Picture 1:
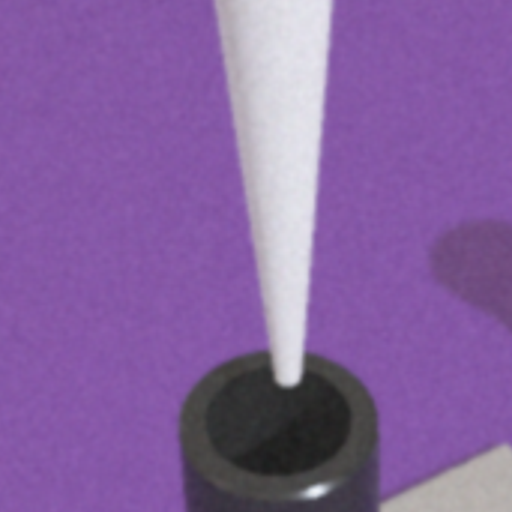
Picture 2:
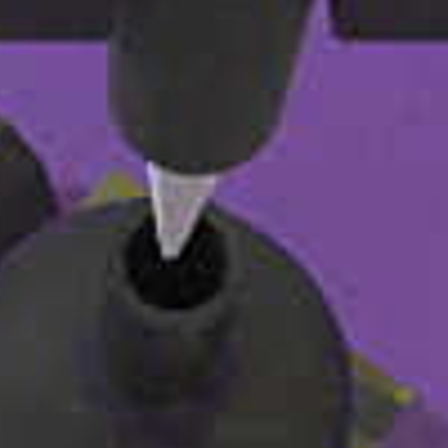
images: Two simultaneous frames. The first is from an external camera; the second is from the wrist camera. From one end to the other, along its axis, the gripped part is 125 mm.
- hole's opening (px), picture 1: [278, 420]
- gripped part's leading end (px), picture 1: [287, 376]
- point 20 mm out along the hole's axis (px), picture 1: [270, 251]
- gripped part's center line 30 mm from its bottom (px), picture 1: [277, 103]
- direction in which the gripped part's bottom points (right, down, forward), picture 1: [-0.03, 0.55, 0.83]
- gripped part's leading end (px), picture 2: [170, 249]
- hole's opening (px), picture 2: [176, 260]
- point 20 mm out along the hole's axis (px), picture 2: [185, 212]
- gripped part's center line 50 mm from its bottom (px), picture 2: [194, 101]
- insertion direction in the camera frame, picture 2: [-0.05, 0.29, 0.95]
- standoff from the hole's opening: 5.7 mm
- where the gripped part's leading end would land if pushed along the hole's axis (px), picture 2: [168, 261]
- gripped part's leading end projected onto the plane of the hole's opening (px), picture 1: [289, 422]
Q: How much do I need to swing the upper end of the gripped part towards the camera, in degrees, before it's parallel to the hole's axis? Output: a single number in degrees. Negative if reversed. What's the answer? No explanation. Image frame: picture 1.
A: 0
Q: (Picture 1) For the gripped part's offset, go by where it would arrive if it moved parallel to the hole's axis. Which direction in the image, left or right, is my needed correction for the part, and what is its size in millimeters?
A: Left, 0.9 mm
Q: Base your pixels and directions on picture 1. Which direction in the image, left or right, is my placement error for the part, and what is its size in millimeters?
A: Right, 0.9 mm
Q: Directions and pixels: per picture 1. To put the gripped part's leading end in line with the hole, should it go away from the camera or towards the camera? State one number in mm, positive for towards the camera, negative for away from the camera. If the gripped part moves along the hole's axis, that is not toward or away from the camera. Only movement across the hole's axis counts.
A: -0.2
